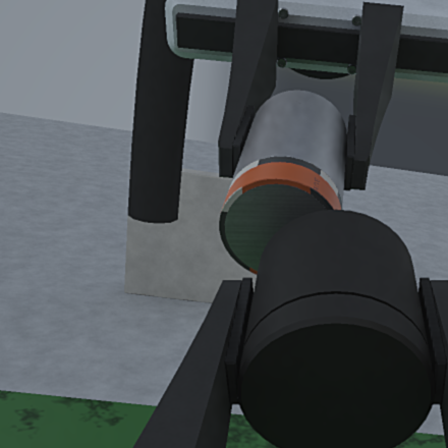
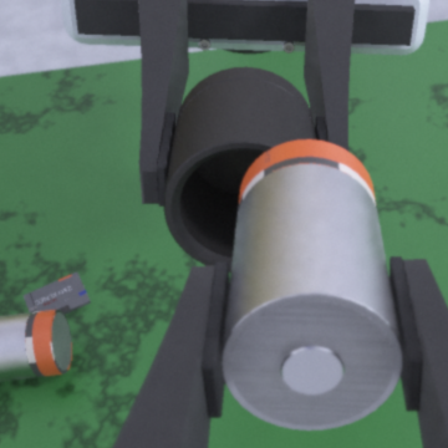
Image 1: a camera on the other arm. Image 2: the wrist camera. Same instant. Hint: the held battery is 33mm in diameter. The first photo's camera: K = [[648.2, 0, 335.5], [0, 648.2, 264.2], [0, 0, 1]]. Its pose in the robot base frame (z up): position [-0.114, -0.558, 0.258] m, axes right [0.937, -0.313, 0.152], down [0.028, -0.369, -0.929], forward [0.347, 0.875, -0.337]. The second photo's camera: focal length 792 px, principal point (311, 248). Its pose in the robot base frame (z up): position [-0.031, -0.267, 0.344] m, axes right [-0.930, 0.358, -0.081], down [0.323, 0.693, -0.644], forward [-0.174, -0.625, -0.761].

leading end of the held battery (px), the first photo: (279, 232)
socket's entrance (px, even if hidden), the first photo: (335, 277)
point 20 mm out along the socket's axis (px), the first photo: (335, 239)
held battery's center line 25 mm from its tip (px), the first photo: (288, 187)
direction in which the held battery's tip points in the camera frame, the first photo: [-0.04, 0.59, -0.81]
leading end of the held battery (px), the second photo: (306, 200)
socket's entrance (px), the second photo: (244, 212)
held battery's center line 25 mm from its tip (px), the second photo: (308, 256)
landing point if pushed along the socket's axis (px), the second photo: (305, 182)
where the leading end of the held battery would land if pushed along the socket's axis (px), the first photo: (277, 248)

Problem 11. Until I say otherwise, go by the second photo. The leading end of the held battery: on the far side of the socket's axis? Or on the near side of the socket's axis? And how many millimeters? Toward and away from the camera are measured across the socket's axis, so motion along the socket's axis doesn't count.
8 mm to the near side

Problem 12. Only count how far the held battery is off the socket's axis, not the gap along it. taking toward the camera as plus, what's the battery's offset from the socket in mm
+8 mm

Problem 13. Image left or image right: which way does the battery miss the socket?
Image right

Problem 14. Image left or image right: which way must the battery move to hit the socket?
Image left

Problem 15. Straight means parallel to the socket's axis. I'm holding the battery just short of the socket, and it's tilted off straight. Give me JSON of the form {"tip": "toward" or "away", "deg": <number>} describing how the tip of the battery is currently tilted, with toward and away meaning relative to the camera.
{"tip": "away", "deg": 3.4}

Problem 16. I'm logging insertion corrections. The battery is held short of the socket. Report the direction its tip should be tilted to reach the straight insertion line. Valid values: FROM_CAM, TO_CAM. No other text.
TO_CAM

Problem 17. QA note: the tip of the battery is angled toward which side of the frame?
Right

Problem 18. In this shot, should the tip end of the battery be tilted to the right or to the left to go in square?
It should be tilted to the left.

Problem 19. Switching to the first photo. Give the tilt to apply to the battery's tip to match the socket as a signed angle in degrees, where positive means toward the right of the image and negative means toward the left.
+2.1°

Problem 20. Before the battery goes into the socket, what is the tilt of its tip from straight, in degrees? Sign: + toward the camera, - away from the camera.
-3.4°

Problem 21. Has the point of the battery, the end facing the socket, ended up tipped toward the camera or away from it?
Away from it

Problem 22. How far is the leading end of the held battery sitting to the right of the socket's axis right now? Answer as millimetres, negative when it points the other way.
-16
